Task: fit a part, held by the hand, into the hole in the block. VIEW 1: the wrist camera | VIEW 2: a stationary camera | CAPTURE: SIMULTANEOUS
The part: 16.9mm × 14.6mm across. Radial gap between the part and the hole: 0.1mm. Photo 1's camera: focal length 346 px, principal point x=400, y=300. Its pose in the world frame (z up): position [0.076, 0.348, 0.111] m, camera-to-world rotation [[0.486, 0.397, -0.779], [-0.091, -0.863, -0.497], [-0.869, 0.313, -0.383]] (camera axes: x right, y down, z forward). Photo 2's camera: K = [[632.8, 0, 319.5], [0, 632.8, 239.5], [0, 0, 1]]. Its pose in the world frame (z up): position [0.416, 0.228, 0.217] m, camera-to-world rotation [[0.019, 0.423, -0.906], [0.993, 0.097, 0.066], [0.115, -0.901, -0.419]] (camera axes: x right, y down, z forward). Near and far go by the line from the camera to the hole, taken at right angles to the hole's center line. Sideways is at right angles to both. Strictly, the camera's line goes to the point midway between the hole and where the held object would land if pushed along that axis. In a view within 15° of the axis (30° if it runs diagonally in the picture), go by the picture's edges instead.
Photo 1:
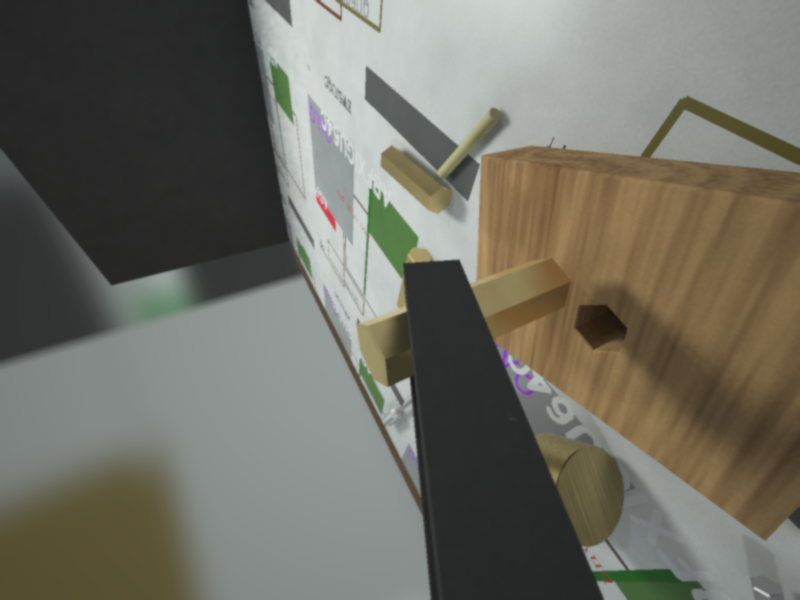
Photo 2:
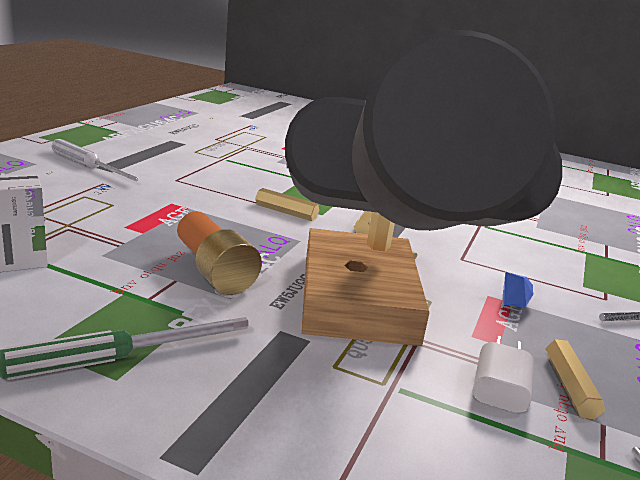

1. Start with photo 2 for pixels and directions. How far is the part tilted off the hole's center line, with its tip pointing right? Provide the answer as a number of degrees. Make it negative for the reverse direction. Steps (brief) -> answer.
Tip at x=378, y=246
20 mm back along its center line: x=382, y=220
If it were straight, that would be at x=382, y=220
The difference has a component of 0.2 px right
At about 1.46 px/mm, that's 0.2 / 1.46 = 0.1 mm
Its tail end leans asin(0.1 / 20) = 0° that way
Answer: 0
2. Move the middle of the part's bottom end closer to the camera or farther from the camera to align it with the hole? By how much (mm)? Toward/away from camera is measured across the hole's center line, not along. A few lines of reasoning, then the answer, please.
Photo 2: tip at x=378, y=246, hole at x=356, y=266
Photo 1: tip at x=548, y=282, hole at x=598, y=328
Let g be the gap along the axis, d the offset away from photo 2's camera, and s the offset to the right in photo 2
s ≈ 12.9 mm
In photo 2 it looks 16.1 mm out along the axis: 0.89 g + 0.45 d - 0.01 s = 16.1
In photo 1 it looks -18.0 mm across the axis (down is positive): -0.88 d - 0.47 s = -18.0
Solving: g = 11.4 mm, d = 13.6 mm
Answer: closer, 13.6 mm
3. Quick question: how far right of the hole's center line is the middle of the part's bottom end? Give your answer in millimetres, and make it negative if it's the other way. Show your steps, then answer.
Tip at x=378, y=246, hole at x=356, y=266
Gap along the axis ≈ 11.4 mm
Pushed straight in, it lands at x=375, y=260
Its miss has a component of 18.4 px right
Scale that way ≈ 1.43 px/mm
Offset = 18.4 / 1.43 = 12.9 mm
Answer: 12.9
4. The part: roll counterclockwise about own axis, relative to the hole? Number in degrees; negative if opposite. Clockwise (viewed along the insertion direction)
-2
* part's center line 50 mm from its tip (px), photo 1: x=401, y=342
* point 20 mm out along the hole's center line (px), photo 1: x=553, y=353
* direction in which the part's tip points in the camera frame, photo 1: [0.87, -0.31, 0.38]
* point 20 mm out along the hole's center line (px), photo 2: x=360, y=240
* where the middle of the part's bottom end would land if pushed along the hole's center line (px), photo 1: x=574, y=272
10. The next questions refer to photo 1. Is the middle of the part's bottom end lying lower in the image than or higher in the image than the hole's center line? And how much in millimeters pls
higher, 18.4 mm
